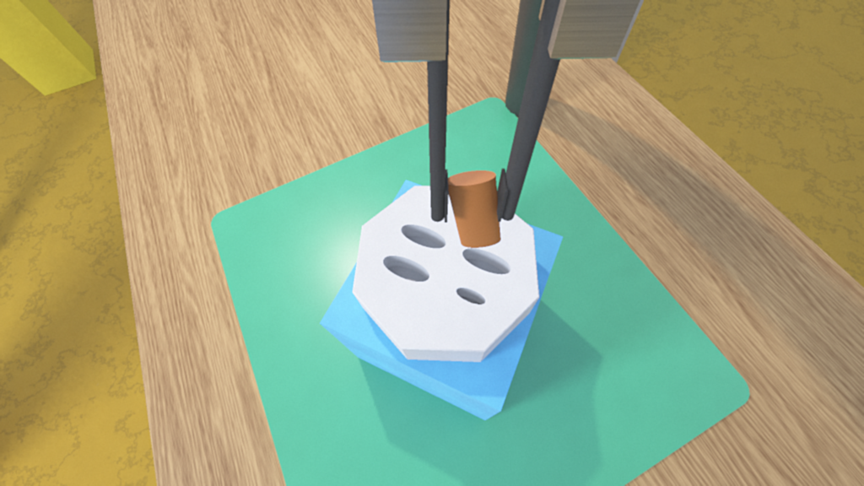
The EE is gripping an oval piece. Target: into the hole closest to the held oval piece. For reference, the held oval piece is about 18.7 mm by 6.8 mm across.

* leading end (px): [480, 241]
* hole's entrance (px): [470, 295]
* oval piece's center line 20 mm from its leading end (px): [476, 216]
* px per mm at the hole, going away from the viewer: 1.5
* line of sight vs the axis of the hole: 20°
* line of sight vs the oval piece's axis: 33°
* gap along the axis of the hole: 78.7 mm
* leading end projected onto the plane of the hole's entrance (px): [472, 297]

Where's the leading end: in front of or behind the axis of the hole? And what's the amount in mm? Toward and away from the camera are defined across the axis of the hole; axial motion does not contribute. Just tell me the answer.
0.8 mm in front

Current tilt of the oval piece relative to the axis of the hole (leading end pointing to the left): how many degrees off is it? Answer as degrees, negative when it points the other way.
-9

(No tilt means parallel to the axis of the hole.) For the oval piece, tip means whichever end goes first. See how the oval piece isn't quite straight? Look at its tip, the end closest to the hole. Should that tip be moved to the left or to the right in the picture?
Left

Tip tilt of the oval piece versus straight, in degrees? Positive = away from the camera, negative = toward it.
-4°

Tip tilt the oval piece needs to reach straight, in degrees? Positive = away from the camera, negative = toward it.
+4°

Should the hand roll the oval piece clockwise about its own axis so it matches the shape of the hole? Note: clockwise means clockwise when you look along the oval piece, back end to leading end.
yes

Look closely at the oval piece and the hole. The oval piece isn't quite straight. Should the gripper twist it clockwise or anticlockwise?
clockwise
